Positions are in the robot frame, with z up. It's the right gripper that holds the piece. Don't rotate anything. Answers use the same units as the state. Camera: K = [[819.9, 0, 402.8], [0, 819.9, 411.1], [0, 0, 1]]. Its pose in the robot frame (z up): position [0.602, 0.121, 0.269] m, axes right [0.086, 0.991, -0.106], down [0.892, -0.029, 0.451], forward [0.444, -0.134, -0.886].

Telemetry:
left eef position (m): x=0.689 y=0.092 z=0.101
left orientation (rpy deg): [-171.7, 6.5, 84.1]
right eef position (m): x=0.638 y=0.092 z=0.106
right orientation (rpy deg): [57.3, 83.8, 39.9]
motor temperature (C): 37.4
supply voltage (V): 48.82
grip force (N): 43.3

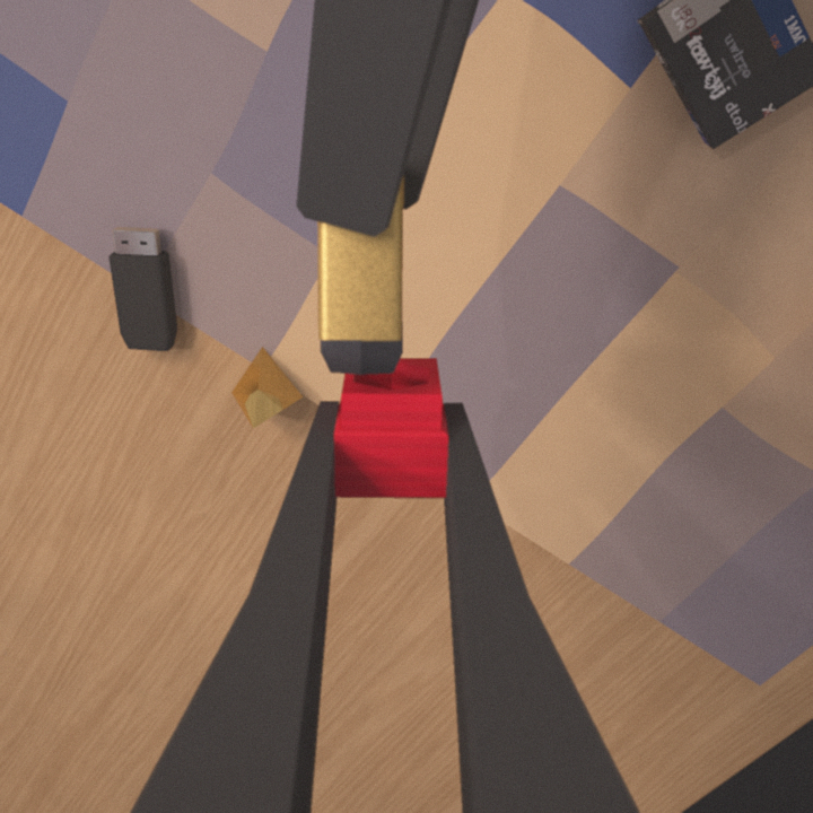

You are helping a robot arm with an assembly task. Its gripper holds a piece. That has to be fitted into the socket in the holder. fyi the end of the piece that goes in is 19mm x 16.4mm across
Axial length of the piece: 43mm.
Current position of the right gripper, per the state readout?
x=0.638 y=0.092 z=0.106
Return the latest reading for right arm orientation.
[57.3, 83.8, 39.9]
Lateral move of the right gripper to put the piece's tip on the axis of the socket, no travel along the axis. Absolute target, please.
x=0.639 y=0.097 z=0.094
